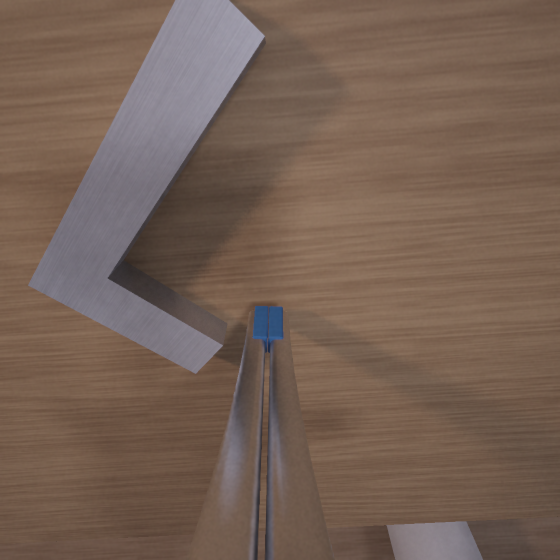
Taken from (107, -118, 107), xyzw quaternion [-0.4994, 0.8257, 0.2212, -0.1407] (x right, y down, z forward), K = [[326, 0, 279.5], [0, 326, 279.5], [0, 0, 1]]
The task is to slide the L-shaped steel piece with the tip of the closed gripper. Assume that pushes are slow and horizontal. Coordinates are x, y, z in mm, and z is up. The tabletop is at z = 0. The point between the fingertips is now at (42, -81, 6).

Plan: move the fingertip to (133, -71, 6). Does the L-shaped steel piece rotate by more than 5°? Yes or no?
Yes

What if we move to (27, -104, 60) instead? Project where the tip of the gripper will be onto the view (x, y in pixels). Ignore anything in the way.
(378, 452)

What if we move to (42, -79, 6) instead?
(265, 314)

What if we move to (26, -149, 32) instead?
(499, 319)
